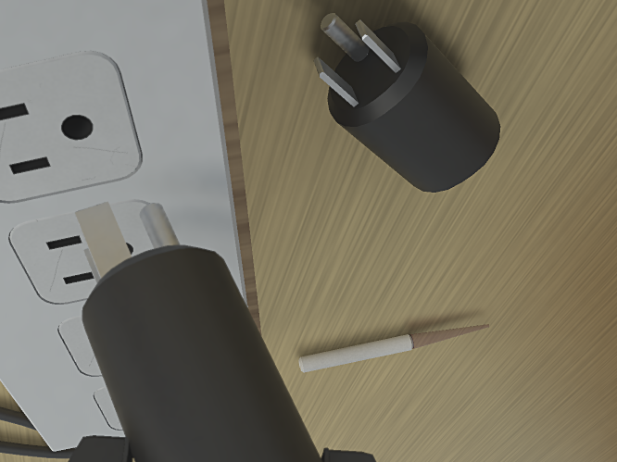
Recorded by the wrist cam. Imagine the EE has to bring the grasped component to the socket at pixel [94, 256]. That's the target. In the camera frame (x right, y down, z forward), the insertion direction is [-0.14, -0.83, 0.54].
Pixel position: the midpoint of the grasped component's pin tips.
[121, 219]
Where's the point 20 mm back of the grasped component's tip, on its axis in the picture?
[158, 306]
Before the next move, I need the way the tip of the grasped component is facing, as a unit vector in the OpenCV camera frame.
[-0.37, -0.84, 0.39]
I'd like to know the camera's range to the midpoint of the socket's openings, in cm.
16.6 cm
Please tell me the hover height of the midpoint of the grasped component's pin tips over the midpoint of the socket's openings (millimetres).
12
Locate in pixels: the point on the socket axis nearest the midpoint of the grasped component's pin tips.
[98, 297]
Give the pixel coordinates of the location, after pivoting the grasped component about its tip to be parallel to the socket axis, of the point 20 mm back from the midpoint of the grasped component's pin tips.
[131, 303]
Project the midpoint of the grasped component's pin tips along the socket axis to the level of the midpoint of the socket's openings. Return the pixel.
[115, 176]
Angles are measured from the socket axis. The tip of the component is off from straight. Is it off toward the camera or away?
toward
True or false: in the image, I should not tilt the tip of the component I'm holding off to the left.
True
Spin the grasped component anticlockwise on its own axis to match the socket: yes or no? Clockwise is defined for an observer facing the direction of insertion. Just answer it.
yes
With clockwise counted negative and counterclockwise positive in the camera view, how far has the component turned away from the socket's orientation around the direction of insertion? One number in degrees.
-6°
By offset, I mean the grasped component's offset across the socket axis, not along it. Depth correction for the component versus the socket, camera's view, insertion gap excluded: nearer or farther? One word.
farther
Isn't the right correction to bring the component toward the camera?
No
